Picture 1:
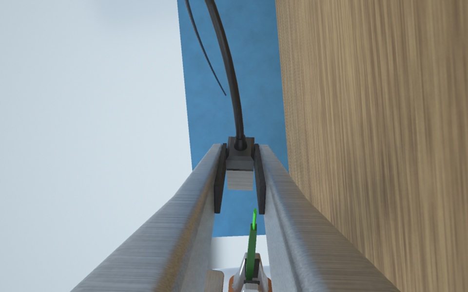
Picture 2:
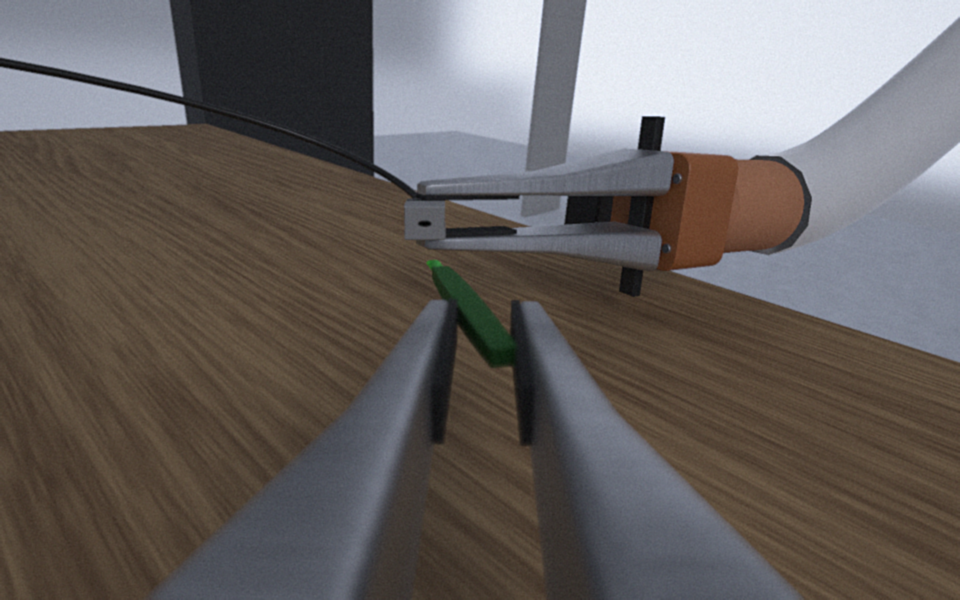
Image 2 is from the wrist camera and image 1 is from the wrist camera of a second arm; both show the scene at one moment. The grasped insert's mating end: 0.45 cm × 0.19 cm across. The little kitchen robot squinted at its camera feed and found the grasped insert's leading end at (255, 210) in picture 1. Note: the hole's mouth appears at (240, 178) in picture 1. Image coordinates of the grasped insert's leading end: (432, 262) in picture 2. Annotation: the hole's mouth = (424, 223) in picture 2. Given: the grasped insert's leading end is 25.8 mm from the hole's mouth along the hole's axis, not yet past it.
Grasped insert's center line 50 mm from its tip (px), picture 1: (250, 259)
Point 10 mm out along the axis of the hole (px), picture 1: (241, 189)
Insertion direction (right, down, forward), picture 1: [-0.03, -0.70, -0.71]
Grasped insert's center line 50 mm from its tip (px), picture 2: (465, 305)
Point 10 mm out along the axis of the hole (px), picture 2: (423, 228)
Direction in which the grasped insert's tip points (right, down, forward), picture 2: [-0.24, -0.28, 0.93]
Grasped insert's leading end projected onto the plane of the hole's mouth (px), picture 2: (434, 245)
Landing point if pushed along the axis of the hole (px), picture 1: (256, 184)
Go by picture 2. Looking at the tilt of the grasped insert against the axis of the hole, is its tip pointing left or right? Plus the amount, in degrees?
Left, 10°
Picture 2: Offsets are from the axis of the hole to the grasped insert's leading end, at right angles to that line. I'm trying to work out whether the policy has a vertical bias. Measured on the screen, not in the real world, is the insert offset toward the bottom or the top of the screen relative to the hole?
Bottom
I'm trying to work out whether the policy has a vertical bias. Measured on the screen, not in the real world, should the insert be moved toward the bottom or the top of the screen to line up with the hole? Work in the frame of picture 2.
Top
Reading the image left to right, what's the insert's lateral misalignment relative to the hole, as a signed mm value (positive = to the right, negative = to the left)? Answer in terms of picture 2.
+3.2 mm
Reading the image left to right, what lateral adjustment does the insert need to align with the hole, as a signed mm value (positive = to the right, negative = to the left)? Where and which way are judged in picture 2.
-3.2 mm
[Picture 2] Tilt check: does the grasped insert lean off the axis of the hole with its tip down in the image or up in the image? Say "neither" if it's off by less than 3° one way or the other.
neither
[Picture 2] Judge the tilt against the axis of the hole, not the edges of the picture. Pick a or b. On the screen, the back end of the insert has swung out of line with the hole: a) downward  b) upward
b
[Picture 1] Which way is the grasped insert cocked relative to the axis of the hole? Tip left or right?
Right
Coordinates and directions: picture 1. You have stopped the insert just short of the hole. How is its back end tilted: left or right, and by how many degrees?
Left, 2°
